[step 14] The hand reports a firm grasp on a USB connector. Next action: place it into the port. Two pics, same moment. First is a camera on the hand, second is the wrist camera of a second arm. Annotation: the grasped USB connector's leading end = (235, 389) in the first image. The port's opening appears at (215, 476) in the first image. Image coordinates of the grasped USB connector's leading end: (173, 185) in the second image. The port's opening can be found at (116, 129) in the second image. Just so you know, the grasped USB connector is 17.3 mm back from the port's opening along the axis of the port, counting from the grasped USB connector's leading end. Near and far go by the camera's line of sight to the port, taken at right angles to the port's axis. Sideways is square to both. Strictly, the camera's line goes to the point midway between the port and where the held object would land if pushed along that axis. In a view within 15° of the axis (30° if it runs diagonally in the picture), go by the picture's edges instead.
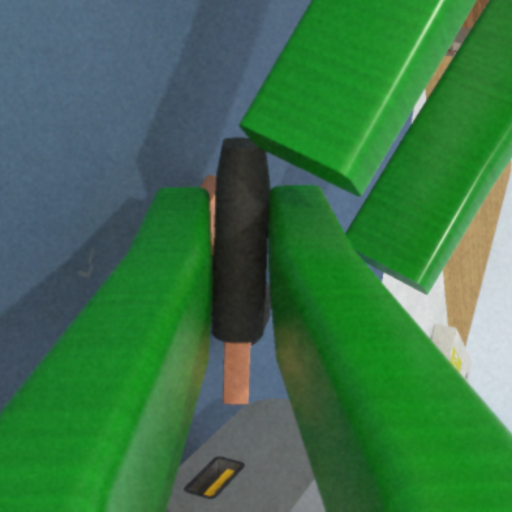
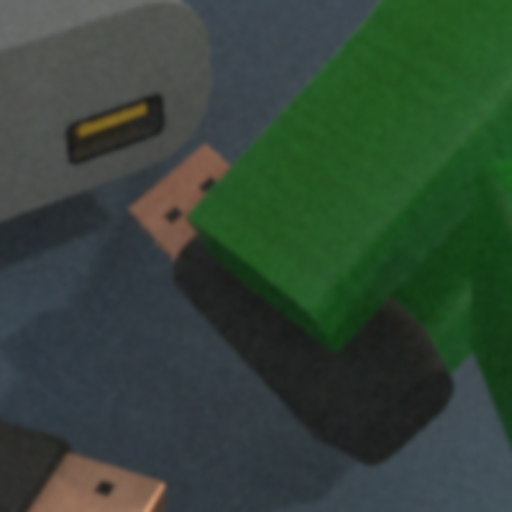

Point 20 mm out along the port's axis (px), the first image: (218, 376)
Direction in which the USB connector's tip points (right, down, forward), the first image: [-0.04, 0.97, 0.22]
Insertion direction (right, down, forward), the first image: [-0.04, 0.97, 0.22]
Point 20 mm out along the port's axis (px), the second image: (197, 211)
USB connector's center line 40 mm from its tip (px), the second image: (374, 387)
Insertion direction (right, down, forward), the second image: [-0.54, -0.51, 0.67]
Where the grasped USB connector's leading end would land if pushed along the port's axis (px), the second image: (103, 115)
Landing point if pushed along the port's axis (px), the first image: (232, 476)
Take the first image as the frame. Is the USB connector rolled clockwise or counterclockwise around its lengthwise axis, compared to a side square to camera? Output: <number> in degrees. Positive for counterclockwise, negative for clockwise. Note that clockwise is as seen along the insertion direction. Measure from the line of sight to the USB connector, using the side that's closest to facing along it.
1
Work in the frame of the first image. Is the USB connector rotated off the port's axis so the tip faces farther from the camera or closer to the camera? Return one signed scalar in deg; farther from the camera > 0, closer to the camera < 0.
0
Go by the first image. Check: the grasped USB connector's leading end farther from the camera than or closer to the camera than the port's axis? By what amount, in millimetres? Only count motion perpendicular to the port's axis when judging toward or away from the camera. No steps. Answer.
Farther, 0.3 mm
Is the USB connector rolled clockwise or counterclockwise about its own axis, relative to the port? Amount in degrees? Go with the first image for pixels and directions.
Counterclockwise, 26°
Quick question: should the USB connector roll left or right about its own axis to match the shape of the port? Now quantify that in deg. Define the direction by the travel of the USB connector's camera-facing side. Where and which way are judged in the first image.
Left, 26°
